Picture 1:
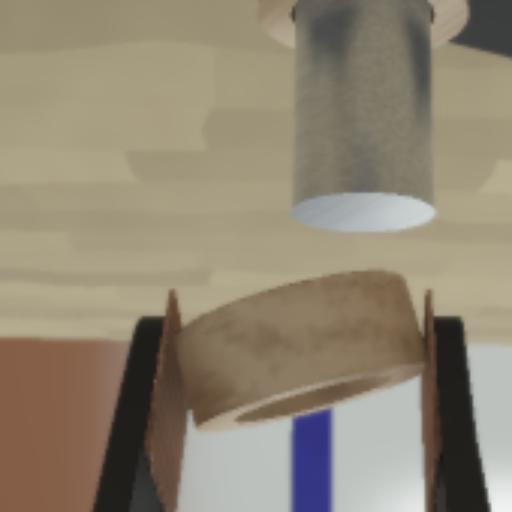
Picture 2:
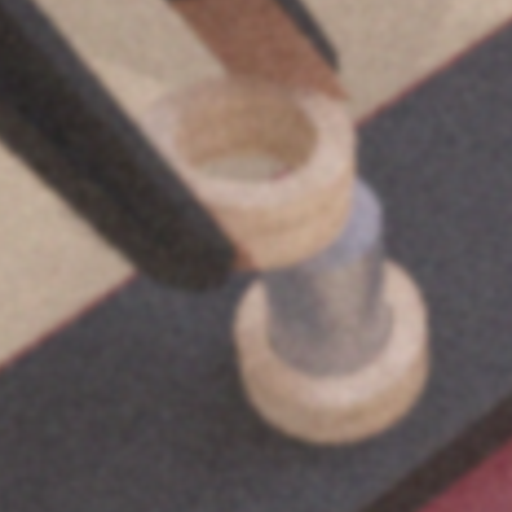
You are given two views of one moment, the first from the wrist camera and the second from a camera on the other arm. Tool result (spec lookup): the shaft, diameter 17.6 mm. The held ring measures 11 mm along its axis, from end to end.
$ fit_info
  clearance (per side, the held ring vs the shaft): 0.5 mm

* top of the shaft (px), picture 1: (363, 213)
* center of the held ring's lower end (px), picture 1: (289, 310)
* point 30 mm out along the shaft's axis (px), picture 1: (363, 461)
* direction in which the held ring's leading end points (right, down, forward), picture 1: [-0.27, -0.94, 0.19]
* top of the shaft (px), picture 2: (316, 220)
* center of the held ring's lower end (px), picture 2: (245, 201)
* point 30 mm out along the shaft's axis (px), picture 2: (297, 84)
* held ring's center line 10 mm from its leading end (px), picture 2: (246, 141)
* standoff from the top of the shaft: 13.0 mm
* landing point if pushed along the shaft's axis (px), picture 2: (255, 256)
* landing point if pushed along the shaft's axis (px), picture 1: (291, 201)

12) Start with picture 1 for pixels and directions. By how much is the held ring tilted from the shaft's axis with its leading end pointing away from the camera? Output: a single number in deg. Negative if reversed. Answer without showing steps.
+1

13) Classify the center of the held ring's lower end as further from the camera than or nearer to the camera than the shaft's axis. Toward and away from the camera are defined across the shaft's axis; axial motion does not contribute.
nearer

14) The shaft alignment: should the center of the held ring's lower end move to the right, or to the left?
right

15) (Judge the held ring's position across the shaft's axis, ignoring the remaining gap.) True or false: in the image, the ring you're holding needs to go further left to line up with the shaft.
False

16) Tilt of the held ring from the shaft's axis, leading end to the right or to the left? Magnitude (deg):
16° left
